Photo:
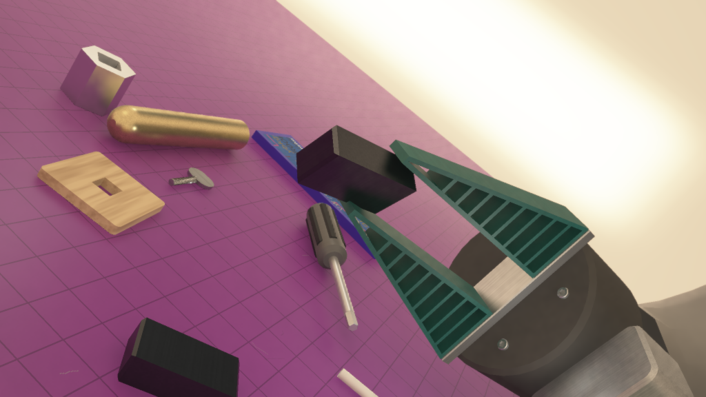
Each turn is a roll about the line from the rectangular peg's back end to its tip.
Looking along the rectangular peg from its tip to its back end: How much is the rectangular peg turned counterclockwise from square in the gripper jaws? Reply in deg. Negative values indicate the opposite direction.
-26
